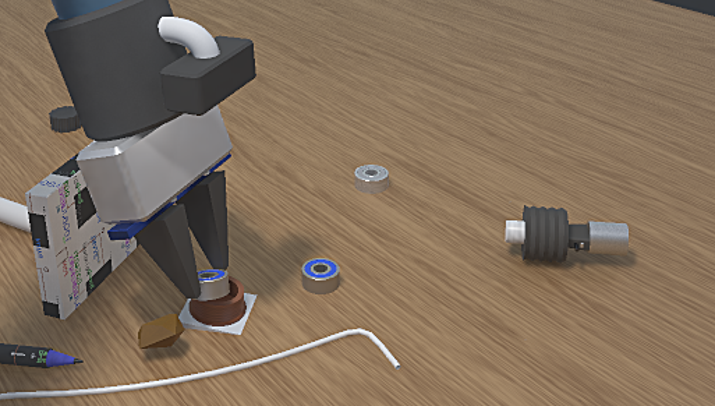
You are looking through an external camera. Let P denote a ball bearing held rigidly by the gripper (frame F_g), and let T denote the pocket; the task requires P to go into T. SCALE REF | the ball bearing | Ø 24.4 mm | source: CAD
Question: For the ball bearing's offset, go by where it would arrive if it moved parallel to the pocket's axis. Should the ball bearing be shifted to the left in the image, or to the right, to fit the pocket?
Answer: It should be shifted to the right.

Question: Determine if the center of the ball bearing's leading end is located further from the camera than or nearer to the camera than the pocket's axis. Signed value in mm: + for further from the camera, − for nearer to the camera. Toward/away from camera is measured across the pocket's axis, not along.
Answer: -11.4

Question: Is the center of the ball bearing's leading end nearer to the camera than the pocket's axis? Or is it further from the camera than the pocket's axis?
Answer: Nearer

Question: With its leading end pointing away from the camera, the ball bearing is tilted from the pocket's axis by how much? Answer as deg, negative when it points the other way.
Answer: -19

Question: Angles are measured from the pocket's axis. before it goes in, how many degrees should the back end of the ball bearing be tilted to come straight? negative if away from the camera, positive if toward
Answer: +19°

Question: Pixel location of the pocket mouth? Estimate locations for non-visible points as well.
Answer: [218, 289]

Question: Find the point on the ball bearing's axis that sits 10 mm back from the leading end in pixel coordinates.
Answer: [207, 277]

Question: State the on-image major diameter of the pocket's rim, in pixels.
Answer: 40 px

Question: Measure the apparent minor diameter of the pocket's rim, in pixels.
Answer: 24 px

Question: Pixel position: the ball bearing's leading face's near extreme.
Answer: [207, 300]

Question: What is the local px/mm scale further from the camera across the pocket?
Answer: 1.0

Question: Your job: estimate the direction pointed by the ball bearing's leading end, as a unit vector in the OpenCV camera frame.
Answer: [0.10, 0.99, 0.10]

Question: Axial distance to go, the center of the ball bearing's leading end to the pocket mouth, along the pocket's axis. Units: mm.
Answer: 5.4 mm

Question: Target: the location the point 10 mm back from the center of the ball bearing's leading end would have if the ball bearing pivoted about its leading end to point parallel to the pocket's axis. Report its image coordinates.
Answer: [210, 279]

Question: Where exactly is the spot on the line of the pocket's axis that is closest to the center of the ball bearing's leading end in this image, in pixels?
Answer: [218, 282]

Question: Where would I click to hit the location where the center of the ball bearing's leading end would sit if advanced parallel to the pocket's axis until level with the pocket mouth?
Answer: [209, 300]
